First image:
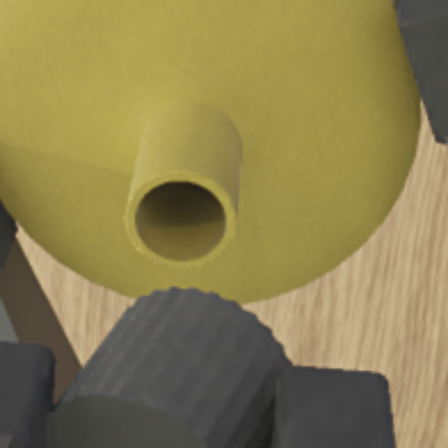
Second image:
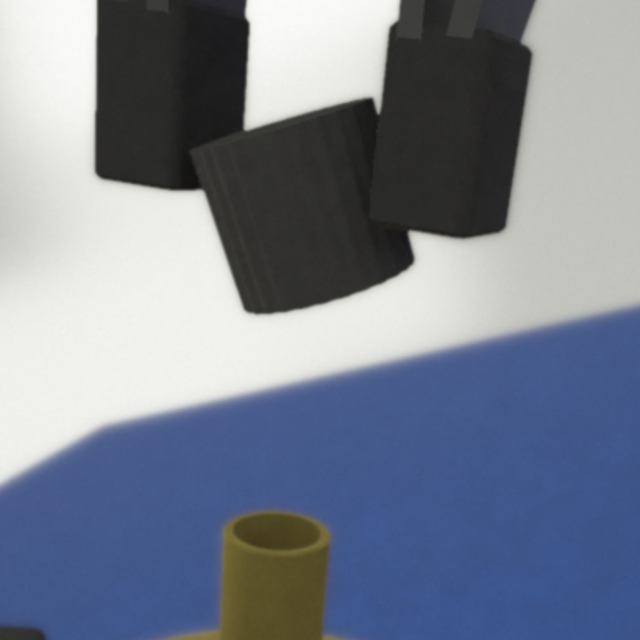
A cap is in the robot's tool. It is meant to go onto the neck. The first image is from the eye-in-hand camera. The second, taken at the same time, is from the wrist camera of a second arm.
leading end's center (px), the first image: (205, 366)
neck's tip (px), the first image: (180, 221)
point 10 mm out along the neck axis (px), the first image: (173, 270)
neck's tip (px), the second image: (277, 531)
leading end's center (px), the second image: (329, 284)
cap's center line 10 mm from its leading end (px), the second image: (295, 171)
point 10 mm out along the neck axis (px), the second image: (282, 438)
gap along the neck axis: 25.7 mm
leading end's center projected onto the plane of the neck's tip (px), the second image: (310, 540)
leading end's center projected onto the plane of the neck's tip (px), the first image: (219, 226)
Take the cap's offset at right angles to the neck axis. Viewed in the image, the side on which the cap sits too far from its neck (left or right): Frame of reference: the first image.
Right
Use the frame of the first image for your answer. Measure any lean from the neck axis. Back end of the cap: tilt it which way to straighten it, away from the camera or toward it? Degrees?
Toward the camera, 10°
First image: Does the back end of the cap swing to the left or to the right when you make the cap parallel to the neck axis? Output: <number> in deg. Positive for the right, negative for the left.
19
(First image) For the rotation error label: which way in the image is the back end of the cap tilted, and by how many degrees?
Left, 19°
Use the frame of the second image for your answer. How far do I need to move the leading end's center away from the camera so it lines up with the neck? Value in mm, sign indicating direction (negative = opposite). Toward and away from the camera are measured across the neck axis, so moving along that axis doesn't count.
1.8
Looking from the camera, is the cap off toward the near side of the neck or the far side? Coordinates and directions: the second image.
Near side
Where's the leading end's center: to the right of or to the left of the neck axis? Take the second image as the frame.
right
